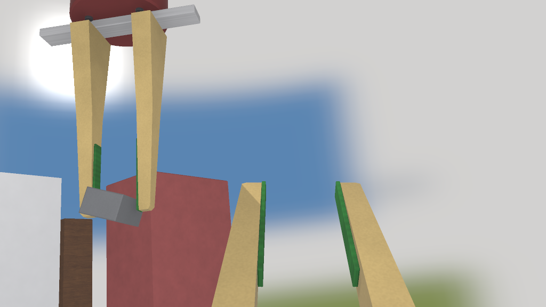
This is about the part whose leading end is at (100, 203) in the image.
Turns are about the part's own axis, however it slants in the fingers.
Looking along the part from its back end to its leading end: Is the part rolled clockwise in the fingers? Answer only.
no
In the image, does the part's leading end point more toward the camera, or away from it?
toward
